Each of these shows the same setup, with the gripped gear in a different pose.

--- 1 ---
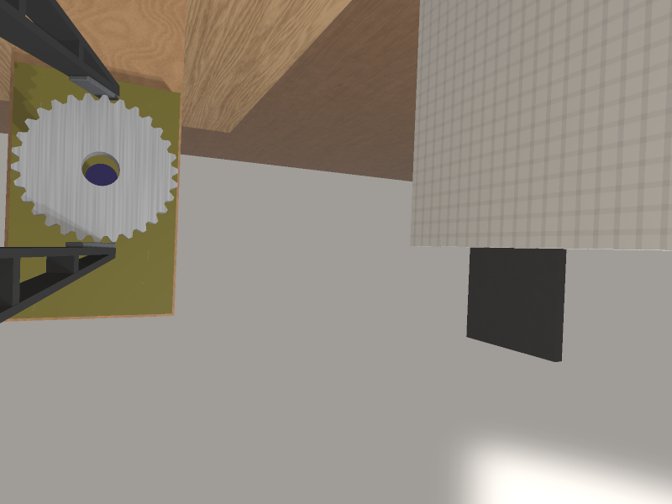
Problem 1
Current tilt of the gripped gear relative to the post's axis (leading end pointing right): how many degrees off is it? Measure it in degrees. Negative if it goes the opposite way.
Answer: 0
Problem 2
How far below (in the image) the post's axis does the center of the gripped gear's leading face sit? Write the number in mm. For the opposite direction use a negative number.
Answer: -1.4
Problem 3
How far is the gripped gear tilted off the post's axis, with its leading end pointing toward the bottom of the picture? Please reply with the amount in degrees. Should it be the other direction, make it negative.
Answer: 0
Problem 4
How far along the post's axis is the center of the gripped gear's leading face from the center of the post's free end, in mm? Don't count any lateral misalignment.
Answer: Hard to tell when looking along the axis: probably 5 to 27 mm. A side view would help.

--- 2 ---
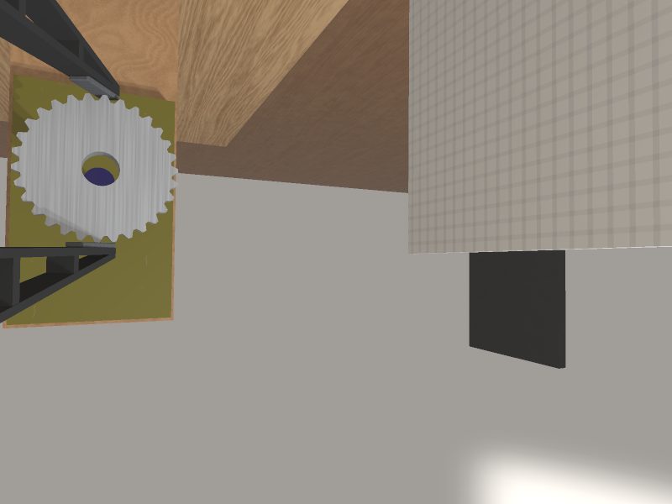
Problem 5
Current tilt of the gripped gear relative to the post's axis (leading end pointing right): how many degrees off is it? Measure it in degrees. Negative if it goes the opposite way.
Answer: 0
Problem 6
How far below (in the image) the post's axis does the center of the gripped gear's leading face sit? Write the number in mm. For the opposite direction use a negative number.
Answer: -1.5
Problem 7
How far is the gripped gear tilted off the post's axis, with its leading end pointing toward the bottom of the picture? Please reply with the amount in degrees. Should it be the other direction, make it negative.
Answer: -2
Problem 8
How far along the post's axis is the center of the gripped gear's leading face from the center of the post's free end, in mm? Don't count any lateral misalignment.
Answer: Hard to tell when looking along the axis: probably 11 to 34 mm. A side view would help.

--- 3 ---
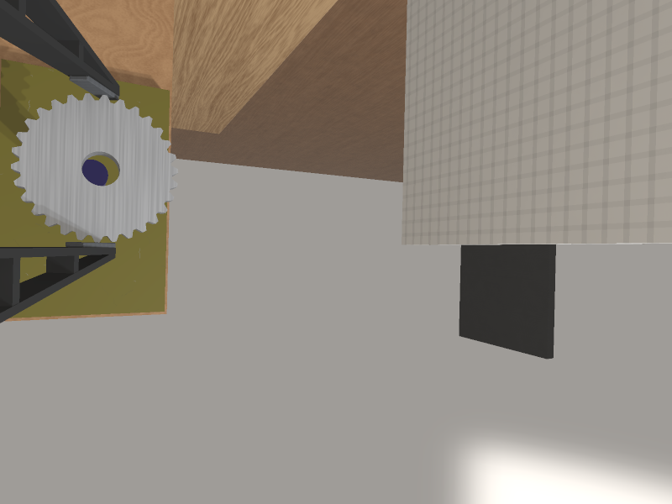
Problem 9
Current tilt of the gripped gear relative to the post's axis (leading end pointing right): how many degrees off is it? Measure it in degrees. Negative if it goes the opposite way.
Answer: 1
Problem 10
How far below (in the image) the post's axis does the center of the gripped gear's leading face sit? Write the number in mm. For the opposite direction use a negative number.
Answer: 0.3
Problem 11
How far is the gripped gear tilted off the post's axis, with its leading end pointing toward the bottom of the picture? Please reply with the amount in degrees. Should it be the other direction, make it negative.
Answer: -1
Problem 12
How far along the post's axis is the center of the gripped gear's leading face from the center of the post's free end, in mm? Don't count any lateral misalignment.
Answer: Hard to tell when looking along the axis: probably 6 to 29 mm. A side view would help.
